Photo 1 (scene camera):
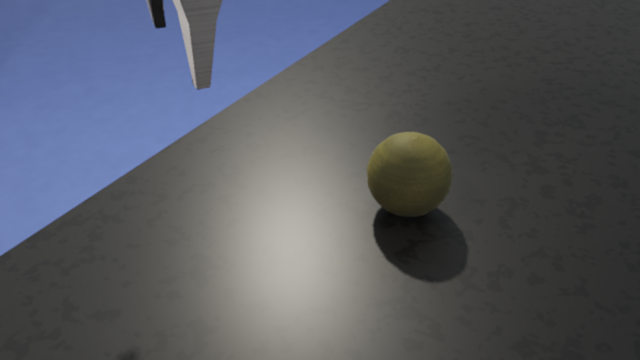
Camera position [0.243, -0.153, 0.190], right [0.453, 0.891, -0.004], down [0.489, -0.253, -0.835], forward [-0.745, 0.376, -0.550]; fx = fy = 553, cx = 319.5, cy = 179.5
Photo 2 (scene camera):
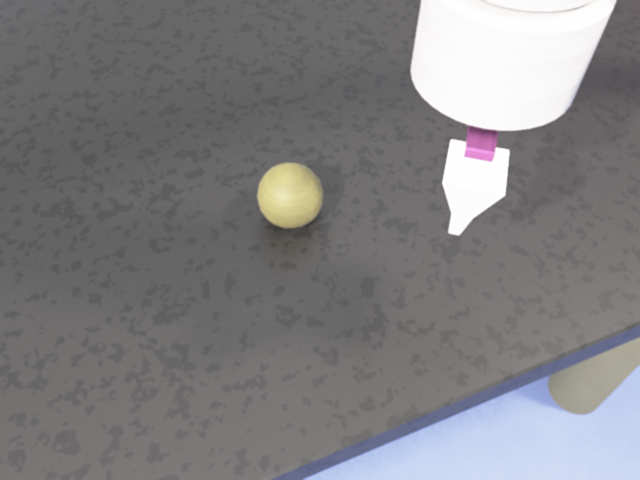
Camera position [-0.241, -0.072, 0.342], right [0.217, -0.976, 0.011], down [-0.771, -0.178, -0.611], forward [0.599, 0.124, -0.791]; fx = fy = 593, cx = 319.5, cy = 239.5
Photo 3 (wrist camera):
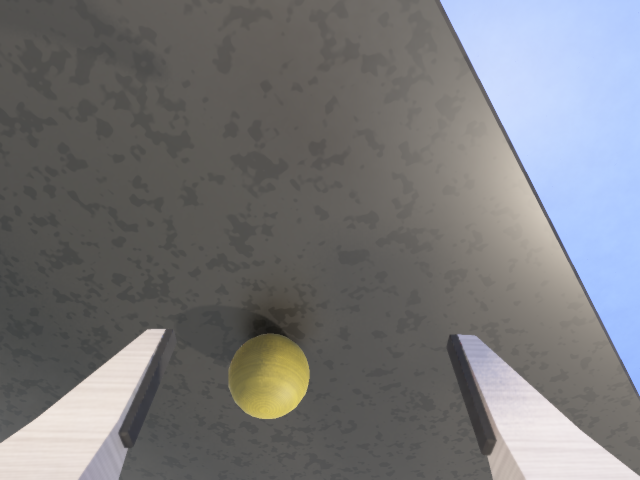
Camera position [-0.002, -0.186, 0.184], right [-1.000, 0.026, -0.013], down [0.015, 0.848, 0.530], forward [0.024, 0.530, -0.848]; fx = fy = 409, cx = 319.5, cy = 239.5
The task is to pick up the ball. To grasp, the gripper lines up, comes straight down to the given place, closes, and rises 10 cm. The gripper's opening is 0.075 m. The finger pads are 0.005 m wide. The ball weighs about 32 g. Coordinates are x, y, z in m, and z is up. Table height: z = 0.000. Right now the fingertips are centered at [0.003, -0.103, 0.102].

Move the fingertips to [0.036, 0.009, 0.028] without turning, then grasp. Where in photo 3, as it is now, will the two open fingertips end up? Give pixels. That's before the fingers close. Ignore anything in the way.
[200, 382] and [330, 385]

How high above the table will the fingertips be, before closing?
0.028 m

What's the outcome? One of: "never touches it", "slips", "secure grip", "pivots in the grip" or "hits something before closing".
secure grip
